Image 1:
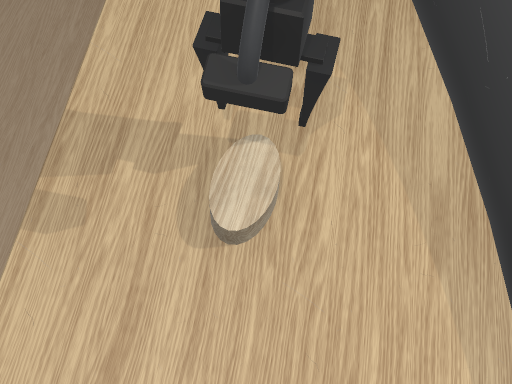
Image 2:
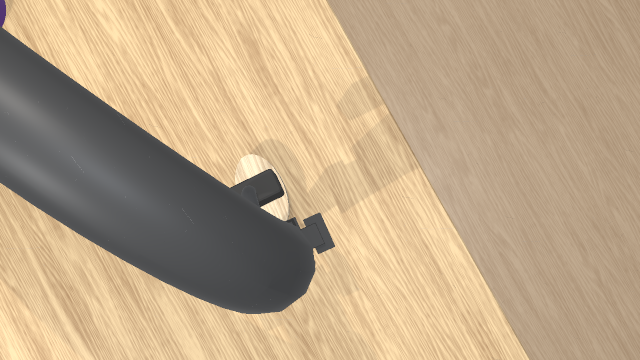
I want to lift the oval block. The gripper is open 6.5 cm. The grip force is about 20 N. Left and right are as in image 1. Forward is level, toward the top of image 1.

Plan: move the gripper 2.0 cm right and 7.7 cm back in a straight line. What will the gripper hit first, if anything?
Nothing
